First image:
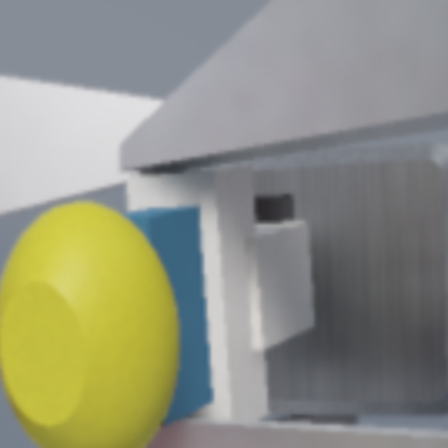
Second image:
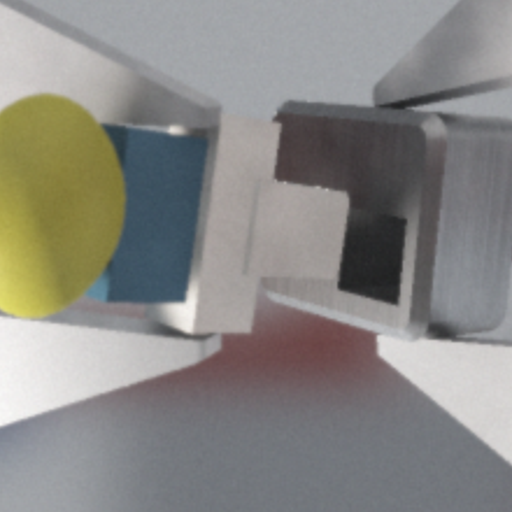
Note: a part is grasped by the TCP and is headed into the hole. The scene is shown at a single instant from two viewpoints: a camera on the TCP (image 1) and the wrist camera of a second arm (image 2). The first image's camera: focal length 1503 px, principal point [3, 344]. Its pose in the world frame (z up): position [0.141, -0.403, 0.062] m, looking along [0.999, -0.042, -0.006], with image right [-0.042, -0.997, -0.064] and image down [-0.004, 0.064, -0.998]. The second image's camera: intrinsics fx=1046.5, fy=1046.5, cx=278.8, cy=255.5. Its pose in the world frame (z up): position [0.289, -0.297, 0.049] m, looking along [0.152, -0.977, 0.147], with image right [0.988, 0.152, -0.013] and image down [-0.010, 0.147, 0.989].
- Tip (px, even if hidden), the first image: [268, 273]
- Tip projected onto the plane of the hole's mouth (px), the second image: [348, 229]
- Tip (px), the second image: [319, 230]
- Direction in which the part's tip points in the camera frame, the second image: [0.72, 0.04, 0.70]
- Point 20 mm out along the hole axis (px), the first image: [183, 252]
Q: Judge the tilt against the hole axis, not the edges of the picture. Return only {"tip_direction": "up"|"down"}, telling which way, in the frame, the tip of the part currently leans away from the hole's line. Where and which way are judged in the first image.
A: {"tip_direction": "up"}
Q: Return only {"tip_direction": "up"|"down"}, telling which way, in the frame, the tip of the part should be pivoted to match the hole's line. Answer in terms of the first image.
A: {"tip_direction": "down"}
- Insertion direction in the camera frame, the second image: [0.75, -0.04, 0.65]
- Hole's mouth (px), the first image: [246, 247]
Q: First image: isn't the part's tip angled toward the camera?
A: yes
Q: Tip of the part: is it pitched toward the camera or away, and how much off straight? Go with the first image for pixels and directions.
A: Toward, 3°
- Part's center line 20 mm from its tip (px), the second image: [211, 221]
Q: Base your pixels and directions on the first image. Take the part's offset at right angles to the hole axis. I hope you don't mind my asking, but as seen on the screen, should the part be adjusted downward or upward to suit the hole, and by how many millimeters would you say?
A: Upward, 3.4 mm
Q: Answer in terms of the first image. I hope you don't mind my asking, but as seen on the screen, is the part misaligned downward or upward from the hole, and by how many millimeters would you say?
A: Downward, 3.4 mm
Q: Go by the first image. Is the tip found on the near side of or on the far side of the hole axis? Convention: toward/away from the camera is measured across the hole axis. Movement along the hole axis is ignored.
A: Near side
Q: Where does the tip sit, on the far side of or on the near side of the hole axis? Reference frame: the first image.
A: Near side
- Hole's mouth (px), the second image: [371, 255]
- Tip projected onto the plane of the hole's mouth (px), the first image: [285, 271]
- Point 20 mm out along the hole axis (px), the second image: [263, 261]
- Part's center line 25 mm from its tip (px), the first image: [178, 305]
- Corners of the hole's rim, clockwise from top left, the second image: [344, 206], [407, 218], [398, 306], [337, 289]
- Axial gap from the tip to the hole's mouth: 0.0060 m
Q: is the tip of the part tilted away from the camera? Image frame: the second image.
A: yes
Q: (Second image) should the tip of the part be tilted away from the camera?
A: no
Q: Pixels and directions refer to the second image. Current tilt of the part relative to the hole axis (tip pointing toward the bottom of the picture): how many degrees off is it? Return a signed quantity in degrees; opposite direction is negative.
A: +5
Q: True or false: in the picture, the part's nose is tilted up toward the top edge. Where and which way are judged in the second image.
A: False
